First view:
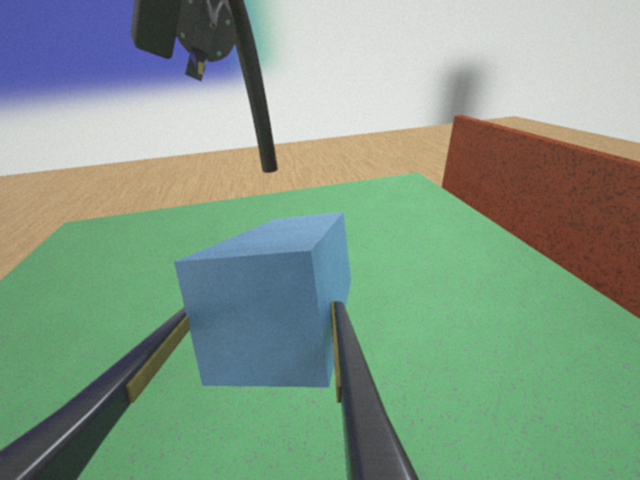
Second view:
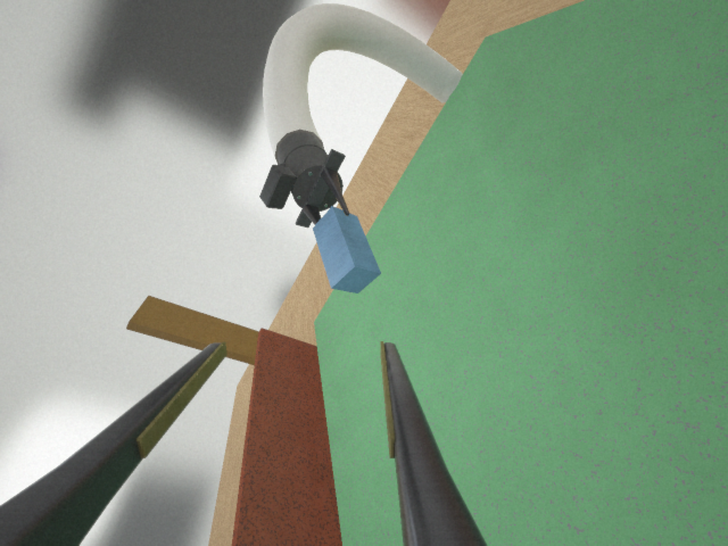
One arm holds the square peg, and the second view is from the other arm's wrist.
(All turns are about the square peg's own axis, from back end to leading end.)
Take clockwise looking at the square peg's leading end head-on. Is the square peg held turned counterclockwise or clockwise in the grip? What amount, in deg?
clockwise, 7.1°
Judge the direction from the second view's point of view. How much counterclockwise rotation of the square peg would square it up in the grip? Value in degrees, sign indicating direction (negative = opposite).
7.1
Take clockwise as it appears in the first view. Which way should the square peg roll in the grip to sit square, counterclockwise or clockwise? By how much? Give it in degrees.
clockwise, 7.1°
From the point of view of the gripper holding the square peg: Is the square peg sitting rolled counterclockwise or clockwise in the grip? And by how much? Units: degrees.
counterclockwise, 7.1°
